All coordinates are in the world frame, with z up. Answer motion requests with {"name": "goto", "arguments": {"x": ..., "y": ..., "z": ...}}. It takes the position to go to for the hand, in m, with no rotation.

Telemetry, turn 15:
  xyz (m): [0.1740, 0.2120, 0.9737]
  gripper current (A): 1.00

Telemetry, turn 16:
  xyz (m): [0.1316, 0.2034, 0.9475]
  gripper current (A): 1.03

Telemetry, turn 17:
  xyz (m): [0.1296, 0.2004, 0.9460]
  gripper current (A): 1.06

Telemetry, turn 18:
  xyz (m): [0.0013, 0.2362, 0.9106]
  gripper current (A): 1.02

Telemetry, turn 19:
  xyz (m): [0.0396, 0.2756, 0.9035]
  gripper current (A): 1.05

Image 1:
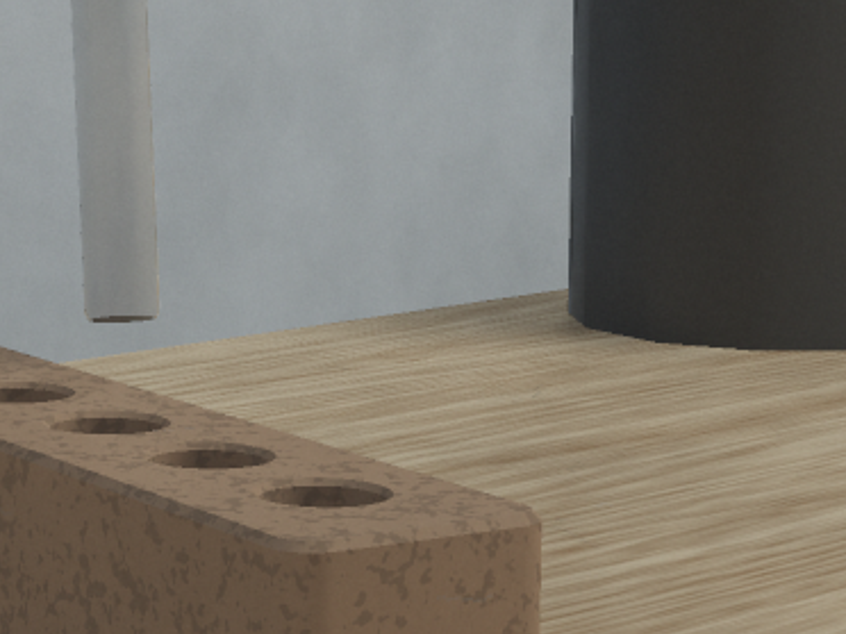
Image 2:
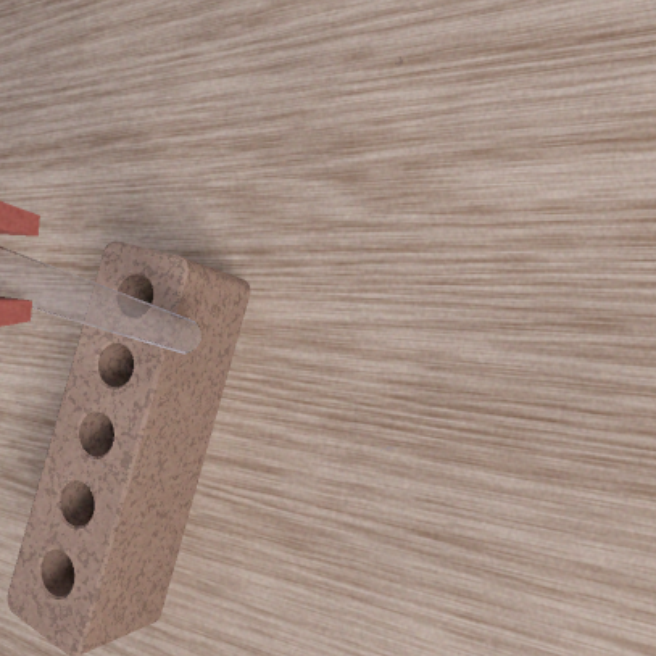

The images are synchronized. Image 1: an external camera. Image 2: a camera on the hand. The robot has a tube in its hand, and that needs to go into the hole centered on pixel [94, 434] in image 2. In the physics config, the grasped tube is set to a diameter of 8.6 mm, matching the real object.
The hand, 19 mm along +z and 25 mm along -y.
{"name": "goto", "arguments": {"x": 0.0396, "y": 0.2506, "z": 0.9225}}
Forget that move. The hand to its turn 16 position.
{"name": "goto", "arguments": {"x": 0.1316, "y": 0.2034, "z": 0.9475}}
